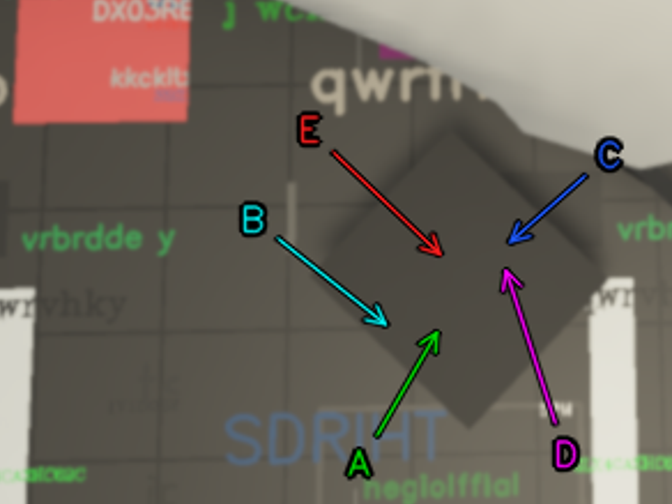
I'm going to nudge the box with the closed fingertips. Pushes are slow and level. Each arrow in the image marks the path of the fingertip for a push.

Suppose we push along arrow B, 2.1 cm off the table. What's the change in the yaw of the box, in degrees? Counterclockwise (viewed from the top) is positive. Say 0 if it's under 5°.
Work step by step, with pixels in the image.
The push goes from (278, 238) to (385, 324).
In the image, it goes mostly right.
The center of mass is at (466, 278).
The push's line passes below the center of mass.
Pushing right, below the center of mass, turns it counterclockwise.
Answer: 25
